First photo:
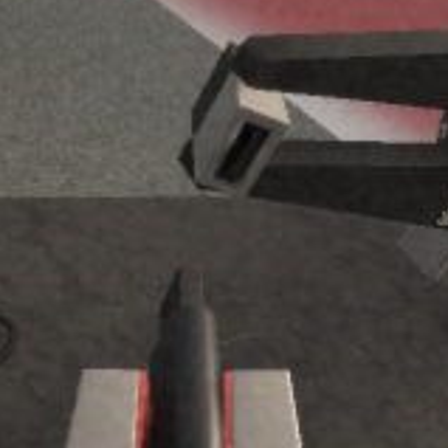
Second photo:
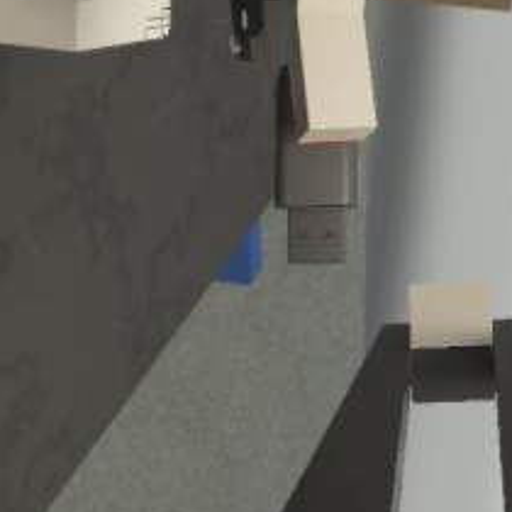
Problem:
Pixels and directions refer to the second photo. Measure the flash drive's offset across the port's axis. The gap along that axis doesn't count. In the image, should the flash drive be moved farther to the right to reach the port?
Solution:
Yes
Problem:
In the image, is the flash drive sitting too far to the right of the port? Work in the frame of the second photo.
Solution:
No
